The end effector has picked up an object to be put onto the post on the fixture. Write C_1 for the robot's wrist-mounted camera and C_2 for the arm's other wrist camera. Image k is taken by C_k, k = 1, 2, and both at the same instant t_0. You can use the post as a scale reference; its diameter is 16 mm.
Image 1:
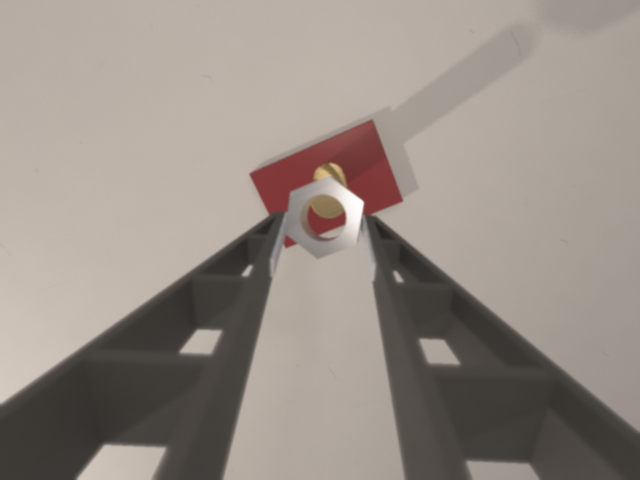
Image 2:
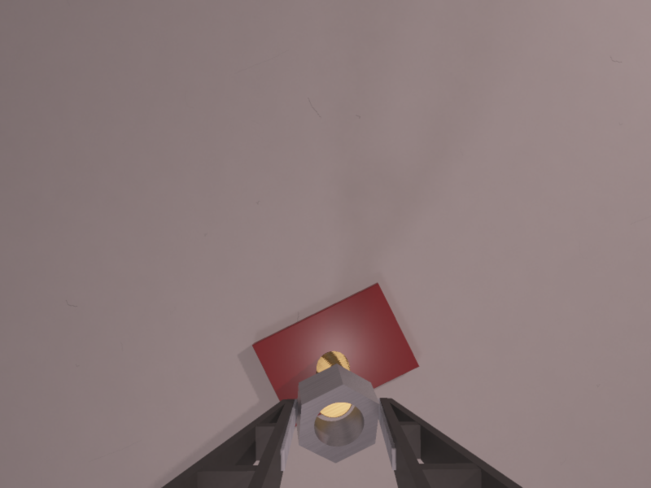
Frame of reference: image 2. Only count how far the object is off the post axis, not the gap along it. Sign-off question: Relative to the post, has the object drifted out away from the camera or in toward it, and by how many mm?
In toward the camera, 3.2 mm

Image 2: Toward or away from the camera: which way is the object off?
Toward the camera

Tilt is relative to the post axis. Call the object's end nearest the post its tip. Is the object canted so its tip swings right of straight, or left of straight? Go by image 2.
Left

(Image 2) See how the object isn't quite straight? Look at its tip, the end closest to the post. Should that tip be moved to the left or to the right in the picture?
Right

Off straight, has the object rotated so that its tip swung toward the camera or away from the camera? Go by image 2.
Toward the camera

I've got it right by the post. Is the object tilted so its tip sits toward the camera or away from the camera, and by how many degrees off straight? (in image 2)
Tip toward the camera, 14°
